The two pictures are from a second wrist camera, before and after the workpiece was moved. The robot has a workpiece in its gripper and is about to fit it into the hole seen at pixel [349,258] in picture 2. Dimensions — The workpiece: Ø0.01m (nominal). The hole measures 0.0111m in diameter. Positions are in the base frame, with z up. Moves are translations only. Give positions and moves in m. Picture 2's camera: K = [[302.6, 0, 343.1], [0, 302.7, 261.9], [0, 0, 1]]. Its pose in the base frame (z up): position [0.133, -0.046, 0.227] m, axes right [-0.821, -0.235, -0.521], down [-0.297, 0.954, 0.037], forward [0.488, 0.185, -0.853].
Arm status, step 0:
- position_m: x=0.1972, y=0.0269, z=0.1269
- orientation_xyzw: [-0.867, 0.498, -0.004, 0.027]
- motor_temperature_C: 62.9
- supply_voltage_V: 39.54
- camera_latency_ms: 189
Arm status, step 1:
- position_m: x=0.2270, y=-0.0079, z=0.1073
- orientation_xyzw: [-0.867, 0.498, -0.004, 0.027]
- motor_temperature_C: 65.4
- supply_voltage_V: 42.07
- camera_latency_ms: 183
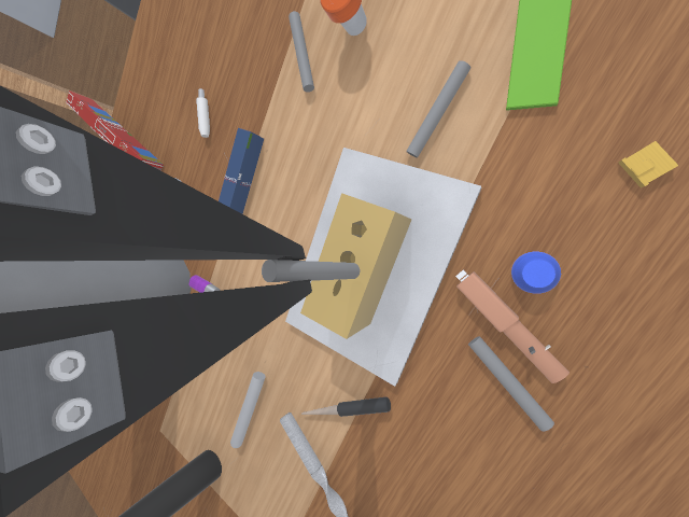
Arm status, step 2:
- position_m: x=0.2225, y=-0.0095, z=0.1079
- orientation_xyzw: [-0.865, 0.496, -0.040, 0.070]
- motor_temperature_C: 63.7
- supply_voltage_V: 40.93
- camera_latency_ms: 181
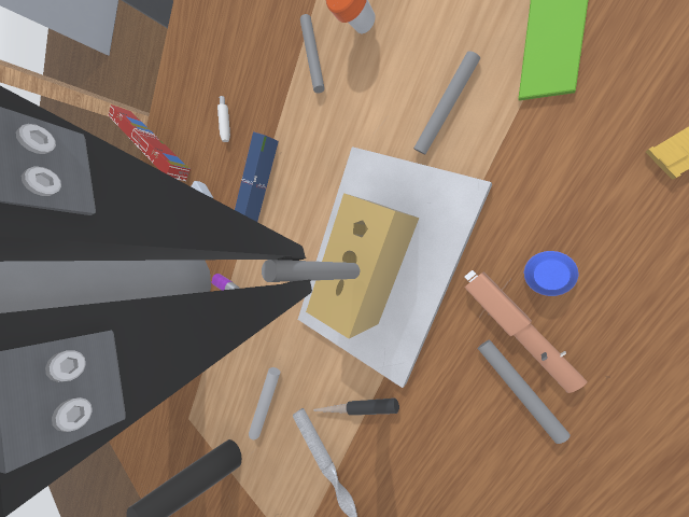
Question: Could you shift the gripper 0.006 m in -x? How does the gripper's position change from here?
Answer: x=-0.0060, y=0.0000, z=0.0000
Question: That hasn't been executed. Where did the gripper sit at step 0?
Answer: x=0.1972, y=0.0269, z=0.1269
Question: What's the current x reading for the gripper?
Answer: 0.2225 m
